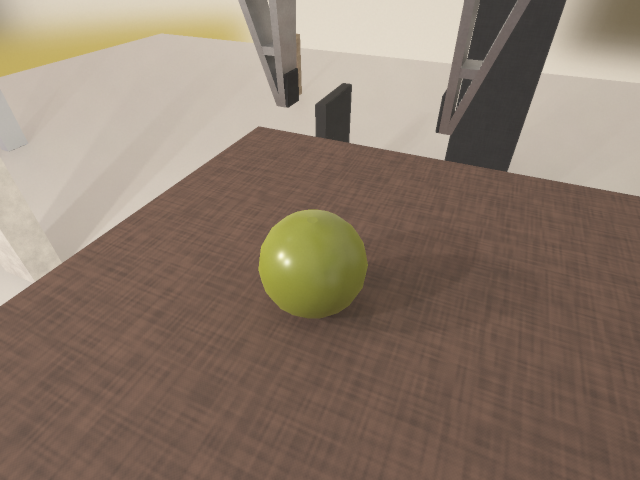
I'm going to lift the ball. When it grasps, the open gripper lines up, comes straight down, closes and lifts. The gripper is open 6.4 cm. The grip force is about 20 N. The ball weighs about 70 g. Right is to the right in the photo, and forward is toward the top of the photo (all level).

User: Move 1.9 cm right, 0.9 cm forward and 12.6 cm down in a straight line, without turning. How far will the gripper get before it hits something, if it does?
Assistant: About 5.8 cm
